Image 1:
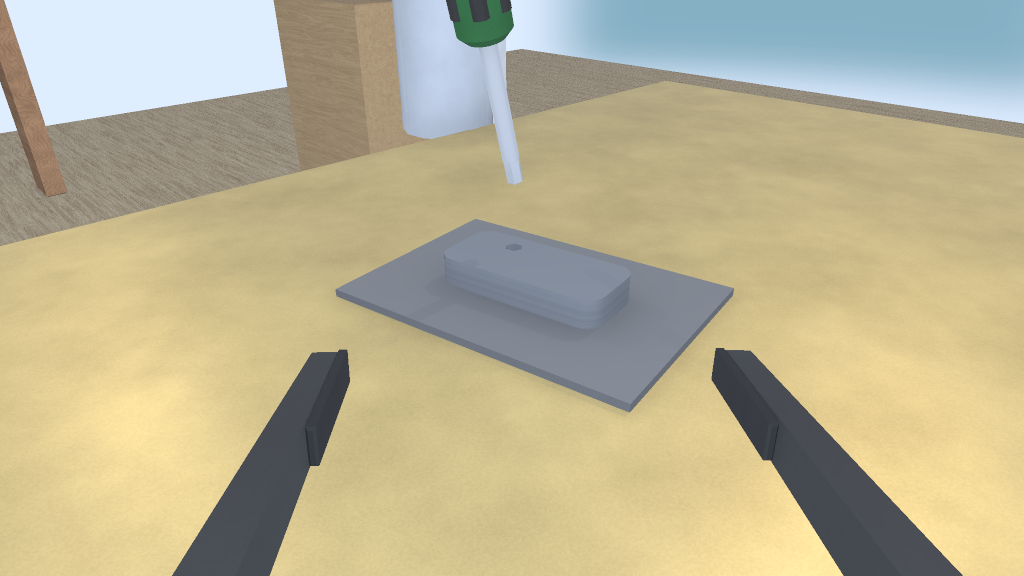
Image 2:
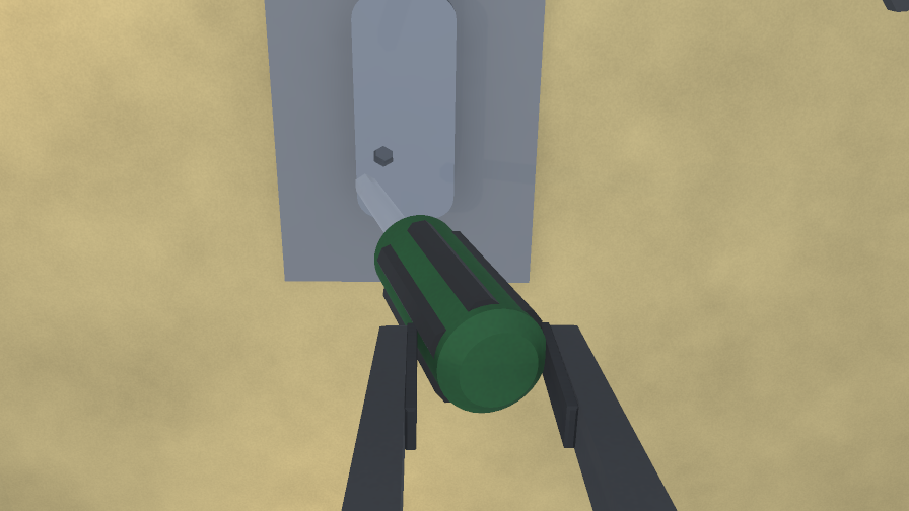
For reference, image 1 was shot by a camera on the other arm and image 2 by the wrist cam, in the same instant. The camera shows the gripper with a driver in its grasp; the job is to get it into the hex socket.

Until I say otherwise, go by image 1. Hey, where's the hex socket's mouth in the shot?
x=514, y=247
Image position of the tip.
x=515, y=180
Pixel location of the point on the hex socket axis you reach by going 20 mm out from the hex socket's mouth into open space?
x=513, y=202
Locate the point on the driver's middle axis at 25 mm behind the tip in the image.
x=504, y=125
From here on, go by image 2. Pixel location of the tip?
x=365, y=184
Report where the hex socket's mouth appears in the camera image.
x=383, y=156
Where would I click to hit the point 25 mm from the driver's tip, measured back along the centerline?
x=382, y=208
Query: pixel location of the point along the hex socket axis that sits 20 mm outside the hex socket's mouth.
x=379, y=172
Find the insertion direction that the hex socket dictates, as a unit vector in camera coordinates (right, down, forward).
[-0.02, -0.37, 0.93]
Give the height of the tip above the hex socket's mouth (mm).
27.6
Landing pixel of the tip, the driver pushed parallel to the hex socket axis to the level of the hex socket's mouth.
x=372, y=161
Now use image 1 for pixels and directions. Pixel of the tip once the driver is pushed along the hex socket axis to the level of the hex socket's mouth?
x=515, y=243
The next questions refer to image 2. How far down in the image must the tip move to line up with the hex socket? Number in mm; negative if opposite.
-1.8
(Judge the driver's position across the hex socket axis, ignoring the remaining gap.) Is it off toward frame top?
No
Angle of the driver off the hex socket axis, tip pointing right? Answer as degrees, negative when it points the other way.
-16
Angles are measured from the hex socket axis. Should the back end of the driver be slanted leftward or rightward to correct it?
It should be slanted leftward.
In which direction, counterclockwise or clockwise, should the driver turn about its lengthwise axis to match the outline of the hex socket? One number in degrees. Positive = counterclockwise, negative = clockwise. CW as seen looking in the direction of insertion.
0
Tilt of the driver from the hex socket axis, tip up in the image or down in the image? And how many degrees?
0 deg
